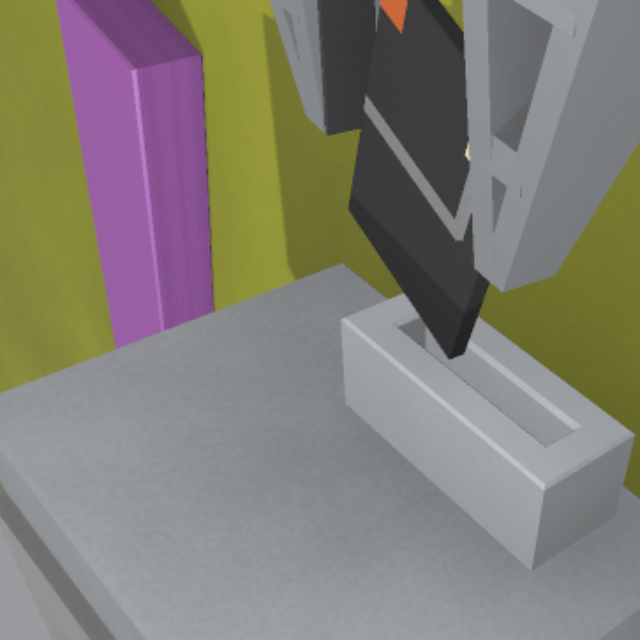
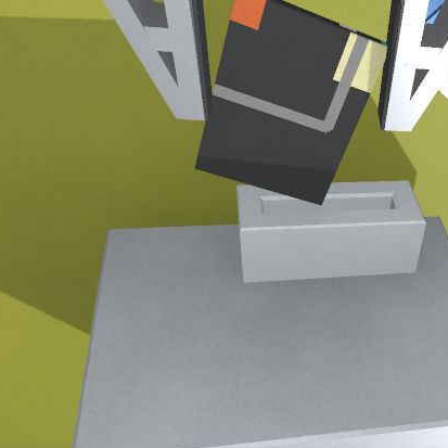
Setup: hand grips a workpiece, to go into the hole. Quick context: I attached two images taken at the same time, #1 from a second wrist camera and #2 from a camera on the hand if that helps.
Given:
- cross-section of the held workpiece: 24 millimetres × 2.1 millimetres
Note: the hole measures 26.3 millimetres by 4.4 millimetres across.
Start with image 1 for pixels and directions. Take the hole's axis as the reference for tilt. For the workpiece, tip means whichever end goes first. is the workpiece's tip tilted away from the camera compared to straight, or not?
yes
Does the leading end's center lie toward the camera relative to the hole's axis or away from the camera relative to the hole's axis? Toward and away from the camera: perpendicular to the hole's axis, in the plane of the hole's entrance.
away
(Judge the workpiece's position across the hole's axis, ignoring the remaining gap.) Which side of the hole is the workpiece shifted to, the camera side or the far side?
The far side, 9.8 mm.
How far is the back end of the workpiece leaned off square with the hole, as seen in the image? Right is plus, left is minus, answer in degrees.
10°
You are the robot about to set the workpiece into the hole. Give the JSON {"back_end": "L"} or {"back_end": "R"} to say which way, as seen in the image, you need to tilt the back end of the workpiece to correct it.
{"back_end": "L"}
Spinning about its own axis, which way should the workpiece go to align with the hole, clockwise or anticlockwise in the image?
It should go anticlockwise.
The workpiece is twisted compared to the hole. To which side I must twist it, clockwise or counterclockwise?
Counterclockwise
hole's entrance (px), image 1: (482, 372)
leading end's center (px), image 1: (404, 281)
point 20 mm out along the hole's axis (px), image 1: (494, 217)
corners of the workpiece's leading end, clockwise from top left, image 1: (347, 210), (363, 206), (463, 355), (448, 360)
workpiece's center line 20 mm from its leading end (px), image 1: (437, 148)
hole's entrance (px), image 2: (330, 202)
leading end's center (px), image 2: (260, 185)
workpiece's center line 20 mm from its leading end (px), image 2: (293, 88)
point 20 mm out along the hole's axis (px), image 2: (337, 108)
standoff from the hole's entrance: 5.2 mm
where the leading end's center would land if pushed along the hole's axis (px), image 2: (261, 207)
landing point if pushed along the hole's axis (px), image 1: (404, 317)
